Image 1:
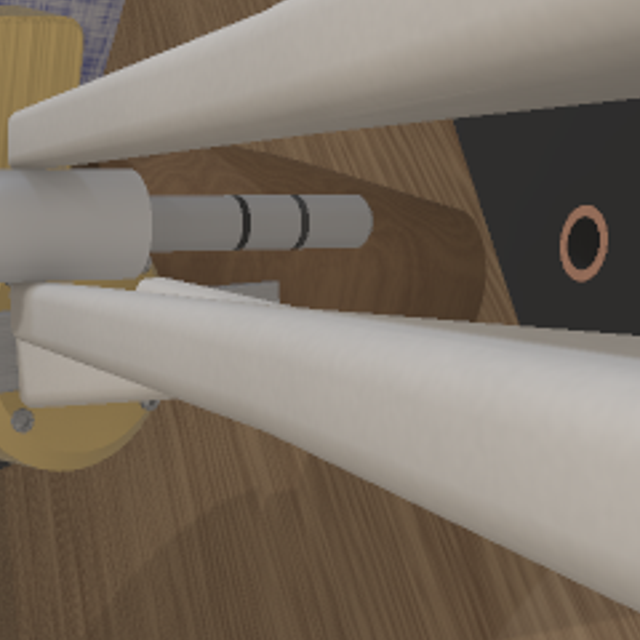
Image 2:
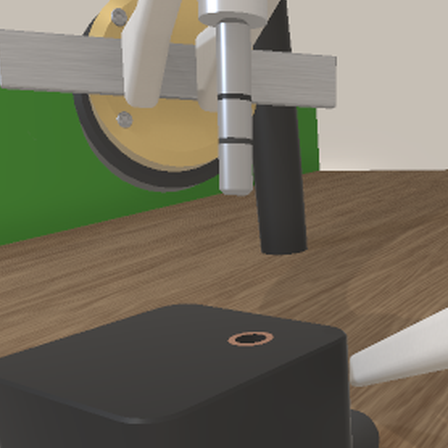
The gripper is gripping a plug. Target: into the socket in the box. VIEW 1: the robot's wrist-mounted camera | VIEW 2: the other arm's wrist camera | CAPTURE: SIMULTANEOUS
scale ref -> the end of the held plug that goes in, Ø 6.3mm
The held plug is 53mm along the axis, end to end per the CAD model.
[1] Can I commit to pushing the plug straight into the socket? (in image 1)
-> No. Swing the plug's tail end 6° toward the top of the picture and 8° to the far side, pivoting on its tip. Then push it straight in.
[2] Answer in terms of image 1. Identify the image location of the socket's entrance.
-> [583, 243]
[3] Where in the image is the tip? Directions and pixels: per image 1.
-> [362, 220]
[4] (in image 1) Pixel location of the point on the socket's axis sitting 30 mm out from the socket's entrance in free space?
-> [353, 219]
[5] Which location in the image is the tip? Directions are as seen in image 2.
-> [236, 194]
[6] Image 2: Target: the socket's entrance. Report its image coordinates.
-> [250, 338]
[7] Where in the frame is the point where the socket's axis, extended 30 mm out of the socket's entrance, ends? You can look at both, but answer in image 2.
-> [235, 188]
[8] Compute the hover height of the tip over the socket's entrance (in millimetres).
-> 28.8 mm
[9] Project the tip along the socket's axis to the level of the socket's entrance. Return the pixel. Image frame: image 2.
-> [250, 338]
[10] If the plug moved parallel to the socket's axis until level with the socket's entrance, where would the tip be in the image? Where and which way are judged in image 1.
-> [582, 243]
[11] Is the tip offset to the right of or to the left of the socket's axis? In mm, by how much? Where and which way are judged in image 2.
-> 0.0 mm
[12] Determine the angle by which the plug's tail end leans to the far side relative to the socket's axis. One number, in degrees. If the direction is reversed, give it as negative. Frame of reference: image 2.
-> 8
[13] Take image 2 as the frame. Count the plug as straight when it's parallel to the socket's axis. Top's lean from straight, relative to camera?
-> 8° away from the camera.
